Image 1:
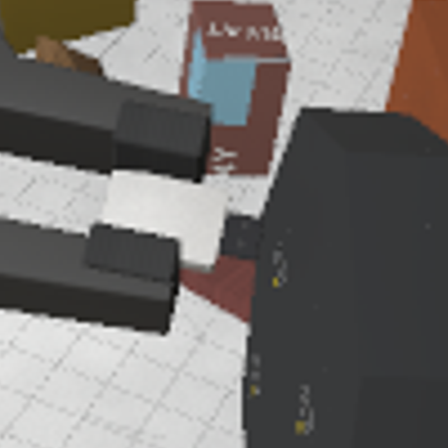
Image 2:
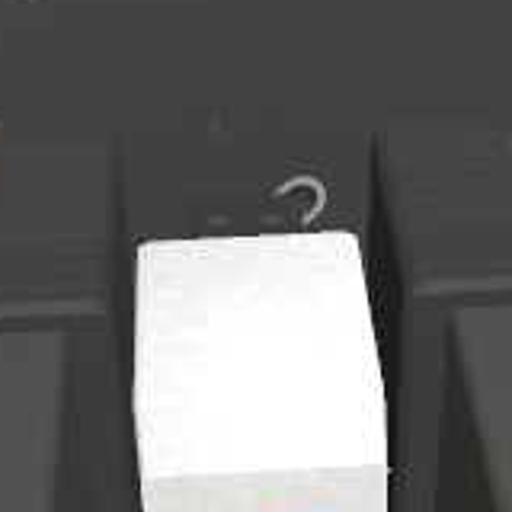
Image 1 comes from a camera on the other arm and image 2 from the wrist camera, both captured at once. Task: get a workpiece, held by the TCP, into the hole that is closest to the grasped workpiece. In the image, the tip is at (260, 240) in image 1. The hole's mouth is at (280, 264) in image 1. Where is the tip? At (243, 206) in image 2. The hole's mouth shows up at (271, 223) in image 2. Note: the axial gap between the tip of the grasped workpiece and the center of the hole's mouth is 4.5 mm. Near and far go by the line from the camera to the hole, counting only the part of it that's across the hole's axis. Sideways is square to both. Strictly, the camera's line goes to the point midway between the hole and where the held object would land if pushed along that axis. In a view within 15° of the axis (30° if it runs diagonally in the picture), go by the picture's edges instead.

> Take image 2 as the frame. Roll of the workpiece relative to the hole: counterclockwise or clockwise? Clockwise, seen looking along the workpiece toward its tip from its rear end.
Clockwise
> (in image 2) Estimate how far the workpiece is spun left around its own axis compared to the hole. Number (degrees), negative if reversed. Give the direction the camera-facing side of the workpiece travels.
-34
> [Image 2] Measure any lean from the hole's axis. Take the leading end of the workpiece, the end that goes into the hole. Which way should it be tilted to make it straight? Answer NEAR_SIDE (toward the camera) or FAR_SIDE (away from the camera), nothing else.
FAR_SIDE
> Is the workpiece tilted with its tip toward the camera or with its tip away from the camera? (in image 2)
It's tilted 3° with its tip toward the camera.
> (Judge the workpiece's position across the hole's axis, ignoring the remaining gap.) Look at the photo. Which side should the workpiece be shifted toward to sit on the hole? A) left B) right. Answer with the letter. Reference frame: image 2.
B
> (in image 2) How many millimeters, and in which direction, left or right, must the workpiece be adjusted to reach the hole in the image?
1.2 mm, right
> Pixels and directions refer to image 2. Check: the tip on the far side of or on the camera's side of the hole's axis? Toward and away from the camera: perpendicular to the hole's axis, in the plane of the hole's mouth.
Camera's side
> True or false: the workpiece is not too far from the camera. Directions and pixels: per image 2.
True
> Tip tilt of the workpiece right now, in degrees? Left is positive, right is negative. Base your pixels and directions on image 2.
-13°
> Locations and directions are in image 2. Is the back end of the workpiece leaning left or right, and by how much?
Left, 13°
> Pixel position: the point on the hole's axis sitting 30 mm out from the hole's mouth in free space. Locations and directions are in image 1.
(115, 255)
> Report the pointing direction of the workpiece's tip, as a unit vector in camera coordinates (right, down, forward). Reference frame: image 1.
[0.97, 0.21, -0.08]
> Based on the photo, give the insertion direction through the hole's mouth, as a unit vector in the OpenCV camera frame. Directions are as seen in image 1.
[0.99, 0.05, 0.09]
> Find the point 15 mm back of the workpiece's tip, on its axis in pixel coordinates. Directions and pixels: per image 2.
(254, 344)
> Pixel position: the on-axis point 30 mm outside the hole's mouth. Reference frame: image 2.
(397, 459)
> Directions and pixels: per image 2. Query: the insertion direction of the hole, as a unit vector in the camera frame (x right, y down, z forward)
[-0.27, -0.47, 0.84]
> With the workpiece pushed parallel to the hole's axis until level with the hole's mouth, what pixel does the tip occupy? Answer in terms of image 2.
(230, 179)
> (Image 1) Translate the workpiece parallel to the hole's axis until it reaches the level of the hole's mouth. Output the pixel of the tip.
(285, 242)
